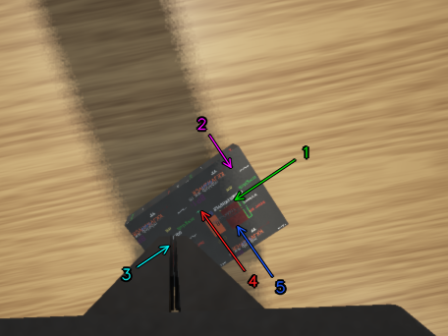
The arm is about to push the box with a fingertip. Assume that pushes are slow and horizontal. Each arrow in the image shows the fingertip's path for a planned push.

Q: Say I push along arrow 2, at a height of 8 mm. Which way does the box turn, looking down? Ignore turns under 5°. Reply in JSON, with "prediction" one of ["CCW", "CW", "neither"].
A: {"prediction": "CW"}

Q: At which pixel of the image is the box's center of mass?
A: [205, 220]

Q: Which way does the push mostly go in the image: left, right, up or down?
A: down

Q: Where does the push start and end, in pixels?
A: From [209, 135] to [230, 167]
